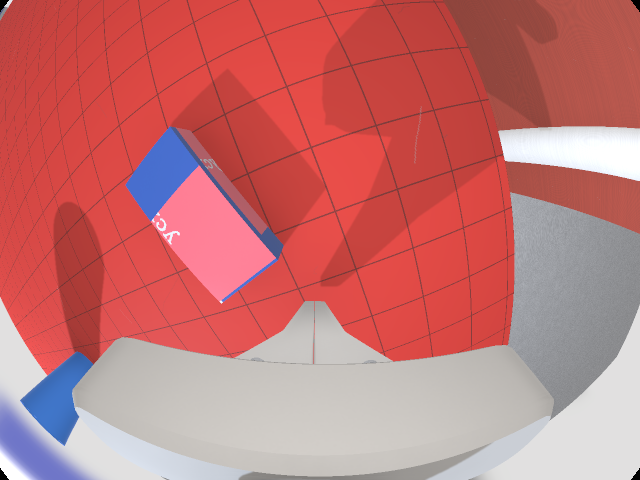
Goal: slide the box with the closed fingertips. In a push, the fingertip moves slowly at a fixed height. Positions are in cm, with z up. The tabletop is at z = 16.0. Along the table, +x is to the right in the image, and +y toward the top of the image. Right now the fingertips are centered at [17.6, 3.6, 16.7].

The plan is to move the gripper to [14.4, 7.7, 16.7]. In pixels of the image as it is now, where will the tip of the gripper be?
[250, 232]

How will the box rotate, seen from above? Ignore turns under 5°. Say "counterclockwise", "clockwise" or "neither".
counterclockwise
